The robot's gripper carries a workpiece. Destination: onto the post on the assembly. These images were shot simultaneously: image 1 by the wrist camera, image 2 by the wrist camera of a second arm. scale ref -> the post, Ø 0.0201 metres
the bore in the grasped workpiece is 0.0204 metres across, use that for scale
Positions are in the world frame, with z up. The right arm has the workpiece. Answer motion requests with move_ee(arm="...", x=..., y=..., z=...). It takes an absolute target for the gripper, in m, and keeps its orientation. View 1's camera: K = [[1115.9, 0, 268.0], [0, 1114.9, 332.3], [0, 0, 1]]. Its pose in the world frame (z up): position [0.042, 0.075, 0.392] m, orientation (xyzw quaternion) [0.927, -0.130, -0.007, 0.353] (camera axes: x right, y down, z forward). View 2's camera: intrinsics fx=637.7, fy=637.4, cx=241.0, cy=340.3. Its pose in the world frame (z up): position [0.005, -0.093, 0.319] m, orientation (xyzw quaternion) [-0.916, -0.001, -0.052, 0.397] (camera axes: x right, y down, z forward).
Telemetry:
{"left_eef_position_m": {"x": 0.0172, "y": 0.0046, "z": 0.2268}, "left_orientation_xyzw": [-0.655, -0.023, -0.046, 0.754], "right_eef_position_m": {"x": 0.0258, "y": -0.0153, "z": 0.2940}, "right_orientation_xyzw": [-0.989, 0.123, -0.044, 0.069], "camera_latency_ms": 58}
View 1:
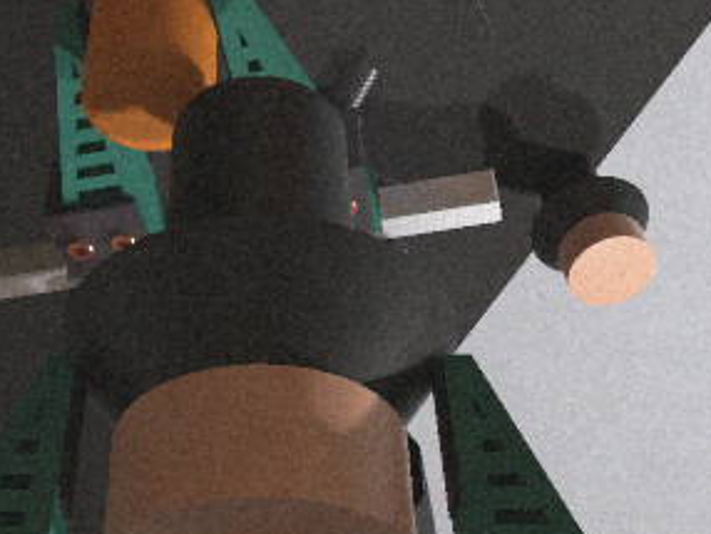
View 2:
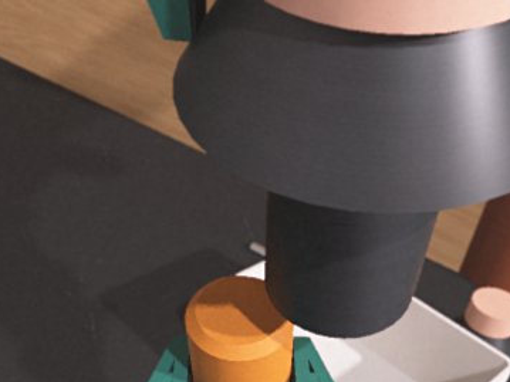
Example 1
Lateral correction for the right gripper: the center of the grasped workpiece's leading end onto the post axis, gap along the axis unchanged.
move_ee(arm="right", x=0.0093, y=-0.0131, z=0.2924)
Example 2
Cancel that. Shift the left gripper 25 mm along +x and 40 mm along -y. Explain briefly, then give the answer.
Now at {"x": 0.0172, "y": 0.0046, "z": 0.2268}
Move by {"x": 0.0250, "y": -0.0400, "z": 0.0000}
x: 0.0172 + 0.0250 = 0.0422
y: 0.0046 - 0.0400 = -0.0354
z: 0.2268 + 0.0000 = 0.2268
Answer: move_ee(arm="left", x=0.0422, y=-0.0354, z=0.2268)
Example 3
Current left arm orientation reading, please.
[-0.655, -0.023, -0.046, 0.754]
